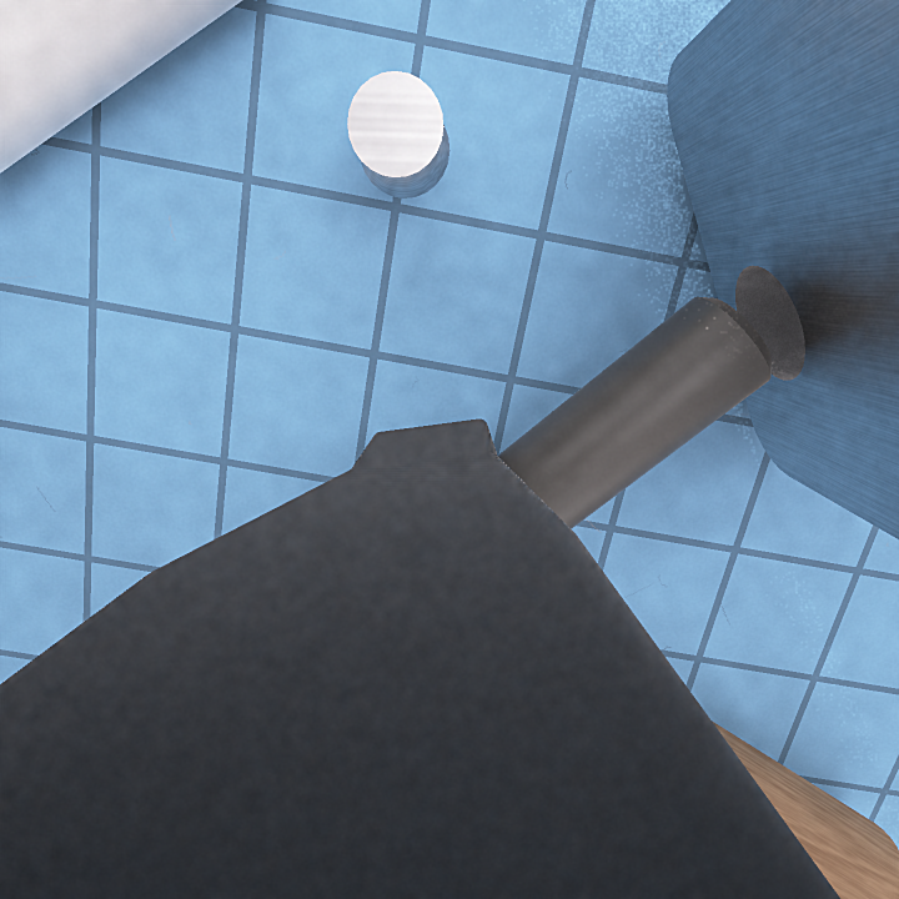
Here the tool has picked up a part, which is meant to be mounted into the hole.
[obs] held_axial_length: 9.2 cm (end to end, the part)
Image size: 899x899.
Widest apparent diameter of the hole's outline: 121 px
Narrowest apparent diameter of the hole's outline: 58 px
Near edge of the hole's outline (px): (797, 312)
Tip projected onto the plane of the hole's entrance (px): (763, 323)
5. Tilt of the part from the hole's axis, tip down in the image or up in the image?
Up
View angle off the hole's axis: 66 degrees
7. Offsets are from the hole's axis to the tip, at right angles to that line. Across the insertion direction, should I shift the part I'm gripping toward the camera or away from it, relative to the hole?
I should shift it toward the camera.
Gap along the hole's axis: 4.6 mm
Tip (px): (738, 332)
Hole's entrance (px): (767, 324)
